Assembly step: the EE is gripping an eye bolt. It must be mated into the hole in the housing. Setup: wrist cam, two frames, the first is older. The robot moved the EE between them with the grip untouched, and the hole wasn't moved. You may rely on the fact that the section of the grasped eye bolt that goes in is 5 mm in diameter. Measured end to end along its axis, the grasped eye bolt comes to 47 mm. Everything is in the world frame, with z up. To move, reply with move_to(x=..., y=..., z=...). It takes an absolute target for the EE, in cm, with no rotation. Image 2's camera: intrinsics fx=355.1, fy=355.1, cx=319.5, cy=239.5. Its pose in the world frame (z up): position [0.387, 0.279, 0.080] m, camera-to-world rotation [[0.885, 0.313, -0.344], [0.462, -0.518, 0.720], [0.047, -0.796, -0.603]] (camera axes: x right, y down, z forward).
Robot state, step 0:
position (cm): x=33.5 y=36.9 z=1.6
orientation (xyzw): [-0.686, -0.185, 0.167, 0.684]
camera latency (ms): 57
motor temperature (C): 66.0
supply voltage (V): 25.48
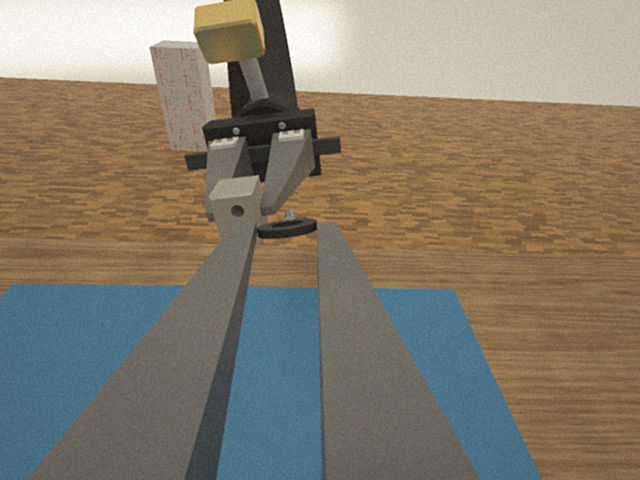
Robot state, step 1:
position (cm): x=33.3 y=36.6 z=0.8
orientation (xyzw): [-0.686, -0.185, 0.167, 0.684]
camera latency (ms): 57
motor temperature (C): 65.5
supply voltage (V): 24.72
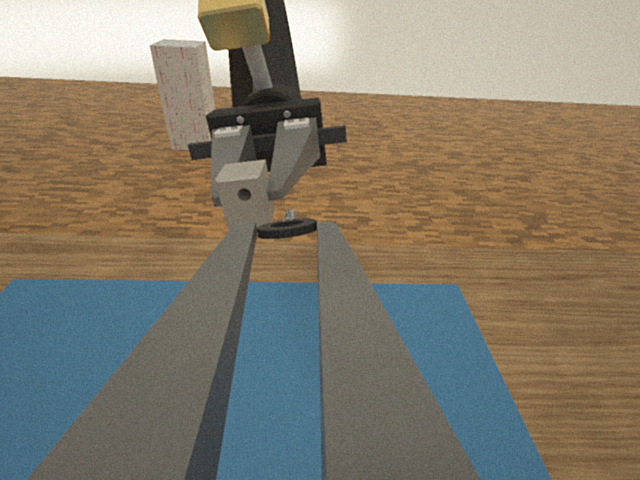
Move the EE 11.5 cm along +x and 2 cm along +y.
move_to(x=44.8, y=38.6, z=0.8)
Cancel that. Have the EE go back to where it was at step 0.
move_to(x=33.5, y=36.9, z=1.6)
